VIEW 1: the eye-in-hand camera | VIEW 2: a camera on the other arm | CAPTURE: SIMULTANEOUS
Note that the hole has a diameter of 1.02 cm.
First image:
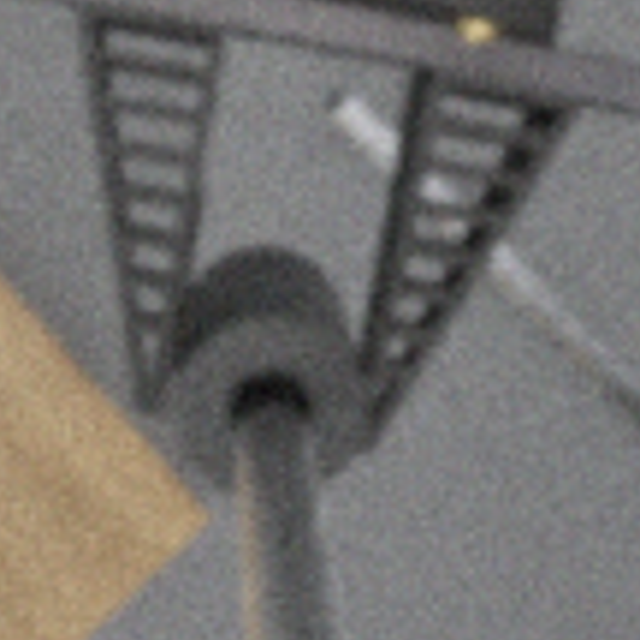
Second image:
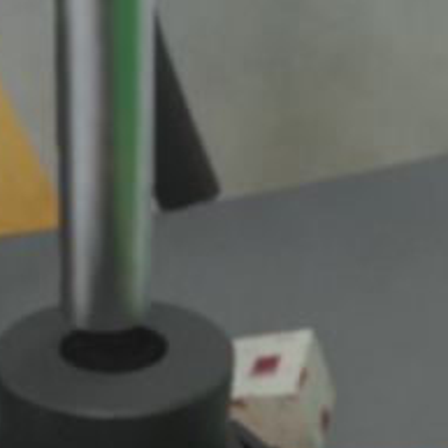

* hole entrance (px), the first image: (270, 410)
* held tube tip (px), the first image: (272, 439)
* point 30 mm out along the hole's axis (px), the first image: (279, 506)
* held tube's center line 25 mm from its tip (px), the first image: (281, 510)
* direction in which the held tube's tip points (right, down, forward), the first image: [0.03, -0.29, 0.96]
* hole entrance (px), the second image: (113, 346)
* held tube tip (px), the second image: (104, 309)
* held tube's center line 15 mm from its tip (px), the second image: (104, 159)
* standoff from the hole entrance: 2.7 mm
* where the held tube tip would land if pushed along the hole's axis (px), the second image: (104, 334)
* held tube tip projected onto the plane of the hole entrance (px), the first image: (272, 432)

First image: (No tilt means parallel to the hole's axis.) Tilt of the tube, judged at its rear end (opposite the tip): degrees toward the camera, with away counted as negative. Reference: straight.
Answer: 3°

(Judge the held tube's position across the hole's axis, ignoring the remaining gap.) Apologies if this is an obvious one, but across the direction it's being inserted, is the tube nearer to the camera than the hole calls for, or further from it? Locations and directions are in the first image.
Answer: further

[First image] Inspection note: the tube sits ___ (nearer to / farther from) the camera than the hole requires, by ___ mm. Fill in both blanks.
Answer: Farther from, 2.6 mm

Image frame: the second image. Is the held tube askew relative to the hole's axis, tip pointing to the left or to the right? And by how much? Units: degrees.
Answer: 1° left

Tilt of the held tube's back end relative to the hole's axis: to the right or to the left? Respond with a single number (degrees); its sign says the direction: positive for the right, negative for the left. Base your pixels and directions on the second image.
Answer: +1
